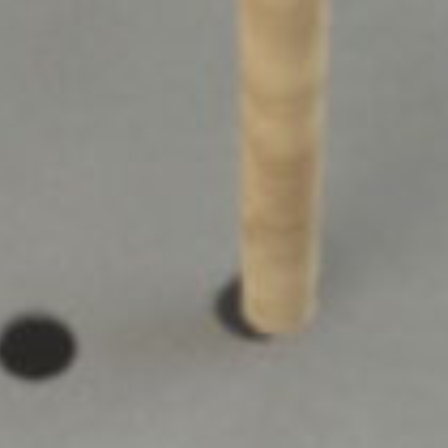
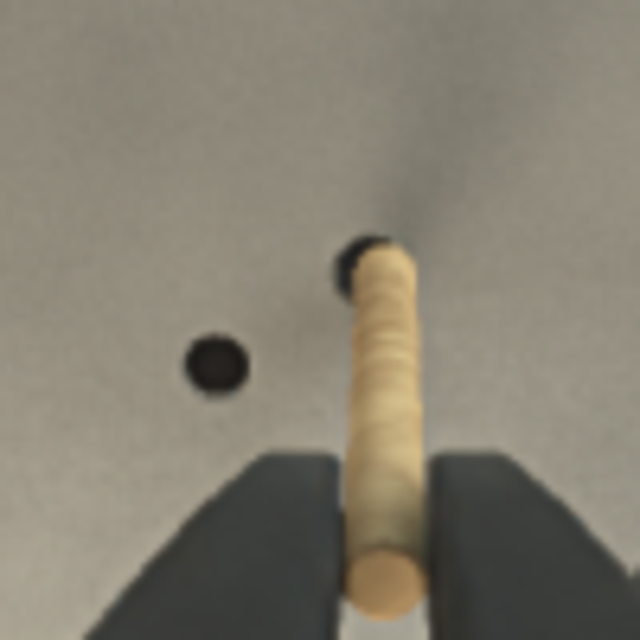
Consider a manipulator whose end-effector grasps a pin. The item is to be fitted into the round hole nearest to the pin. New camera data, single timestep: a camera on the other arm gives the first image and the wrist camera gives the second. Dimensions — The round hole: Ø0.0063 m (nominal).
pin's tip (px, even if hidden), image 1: (278, 305)
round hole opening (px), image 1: (258, 301)
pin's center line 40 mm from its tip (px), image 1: (283, 3)
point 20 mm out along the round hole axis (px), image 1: (264, 151)
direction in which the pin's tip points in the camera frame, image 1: [0.01, 0.50, 0.87]
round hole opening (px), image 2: (368, 271)
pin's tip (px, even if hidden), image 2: (386, 272)
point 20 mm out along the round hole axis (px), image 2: (366, 326)
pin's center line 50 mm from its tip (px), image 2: (384, 473)
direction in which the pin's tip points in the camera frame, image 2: [0.00, -0.37, 0.93]
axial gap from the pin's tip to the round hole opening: 0.3 mm
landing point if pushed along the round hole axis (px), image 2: (386, 271)
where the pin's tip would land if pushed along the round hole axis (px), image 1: (278, 307)

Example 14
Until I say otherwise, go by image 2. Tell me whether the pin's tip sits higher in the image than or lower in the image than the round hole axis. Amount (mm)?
0.0 mm

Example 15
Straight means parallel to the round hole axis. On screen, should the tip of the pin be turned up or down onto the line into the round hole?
down
